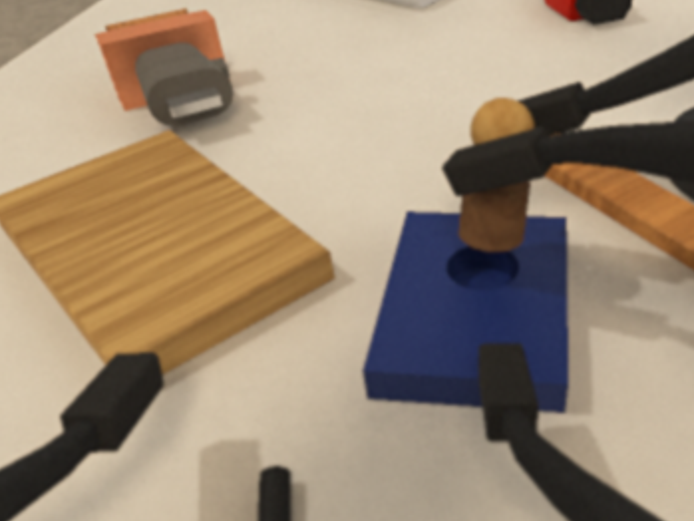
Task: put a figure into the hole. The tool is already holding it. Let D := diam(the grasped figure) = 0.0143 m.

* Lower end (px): [490, 237]
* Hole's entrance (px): [482, 266]
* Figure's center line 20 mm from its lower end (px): [500, 149]
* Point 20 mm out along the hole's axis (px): [482, 192]
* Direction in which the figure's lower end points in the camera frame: [-0.06, 0.85, 0.52]
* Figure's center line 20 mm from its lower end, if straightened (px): [491, 157]
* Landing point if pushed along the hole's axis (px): [490, 268]

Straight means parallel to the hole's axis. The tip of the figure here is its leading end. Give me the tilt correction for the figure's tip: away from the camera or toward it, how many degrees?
Away from the camera, 11°

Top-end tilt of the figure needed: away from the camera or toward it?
The top end needs tilting 11° toward the camera.

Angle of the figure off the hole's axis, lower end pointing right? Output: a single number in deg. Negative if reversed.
-5
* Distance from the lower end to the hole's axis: 2.0 mm
